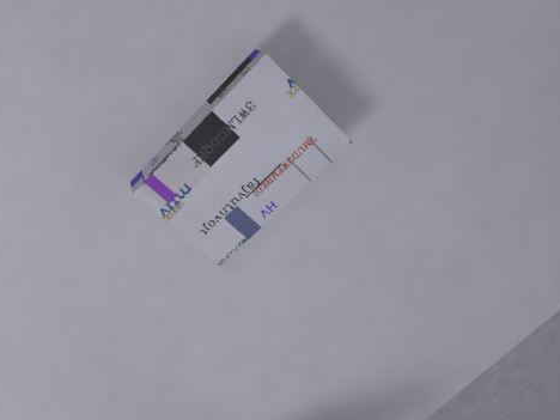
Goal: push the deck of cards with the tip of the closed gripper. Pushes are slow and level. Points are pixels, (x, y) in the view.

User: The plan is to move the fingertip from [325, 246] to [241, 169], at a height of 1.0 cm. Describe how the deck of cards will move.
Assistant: It slides along with almost no turn.
